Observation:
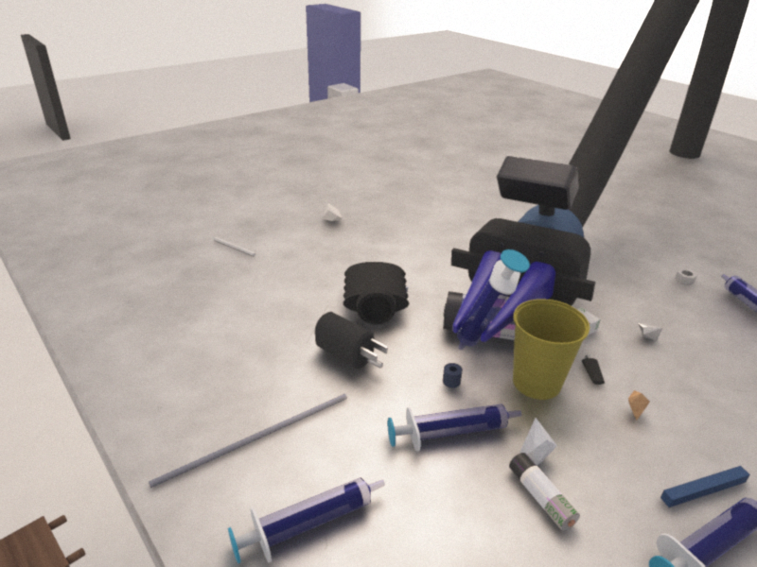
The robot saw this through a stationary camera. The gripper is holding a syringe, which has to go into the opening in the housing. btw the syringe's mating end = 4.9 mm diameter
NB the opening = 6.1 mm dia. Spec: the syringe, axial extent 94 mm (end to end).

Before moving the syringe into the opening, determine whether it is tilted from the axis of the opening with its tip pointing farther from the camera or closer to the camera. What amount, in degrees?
farther, 8°

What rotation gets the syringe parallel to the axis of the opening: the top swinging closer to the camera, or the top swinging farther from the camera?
farther

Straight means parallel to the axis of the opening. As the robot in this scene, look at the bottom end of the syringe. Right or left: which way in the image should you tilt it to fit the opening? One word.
right

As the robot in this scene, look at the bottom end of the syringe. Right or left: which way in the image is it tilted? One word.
left

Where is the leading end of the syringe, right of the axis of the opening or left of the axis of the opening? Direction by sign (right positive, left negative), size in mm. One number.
+3.6

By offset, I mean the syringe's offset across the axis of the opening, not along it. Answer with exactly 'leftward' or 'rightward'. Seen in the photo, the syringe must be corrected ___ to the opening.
leftward

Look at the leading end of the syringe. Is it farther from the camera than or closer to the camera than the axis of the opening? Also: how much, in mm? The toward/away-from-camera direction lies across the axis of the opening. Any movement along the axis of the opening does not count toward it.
farther, 7.8 mm

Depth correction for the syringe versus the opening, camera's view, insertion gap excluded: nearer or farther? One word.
nearer

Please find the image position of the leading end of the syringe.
(460, 348)

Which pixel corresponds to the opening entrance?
(453, 368)

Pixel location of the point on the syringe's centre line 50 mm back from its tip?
(487, 304)

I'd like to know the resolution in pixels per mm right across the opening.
1.3

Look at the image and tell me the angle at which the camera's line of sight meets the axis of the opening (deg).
49°

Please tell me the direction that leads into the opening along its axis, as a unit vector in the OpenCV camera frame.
[-0.02, 0.84, 0.54]

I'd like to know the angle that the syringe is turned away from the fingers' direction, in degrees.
92°

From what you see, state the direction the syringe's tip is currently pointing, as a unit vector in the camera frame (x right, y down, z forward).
[-0.28, 0.69, 0.67]

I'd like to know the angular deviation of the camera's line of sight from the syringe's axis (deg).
46°

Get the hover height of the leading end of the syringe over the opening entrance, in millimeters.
14.8 mm

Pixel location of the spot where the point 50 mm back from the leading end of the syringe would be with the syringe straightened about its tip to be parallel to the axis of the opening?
(467, 293)

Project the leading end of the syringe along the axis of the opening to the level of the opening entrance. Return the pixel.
(458, 363)
